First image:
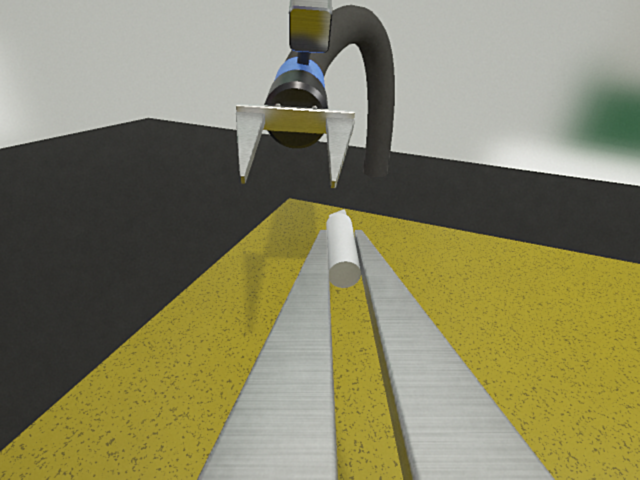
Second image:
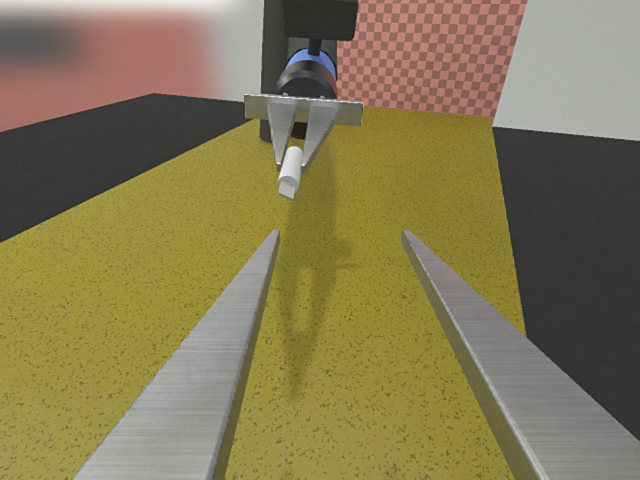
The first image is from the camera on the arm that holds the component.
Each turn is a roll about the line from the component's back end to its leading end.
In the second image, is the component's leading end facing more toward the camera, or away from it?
Toward
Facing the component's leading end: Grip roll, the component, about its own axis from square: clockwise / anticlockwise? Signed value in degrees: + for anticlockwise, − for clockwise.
-23
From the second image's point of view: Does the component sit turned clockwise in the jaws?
Yes
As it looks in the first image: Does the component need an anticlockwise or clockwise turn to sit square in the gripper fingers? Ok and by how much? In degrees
Clockwise, 23°
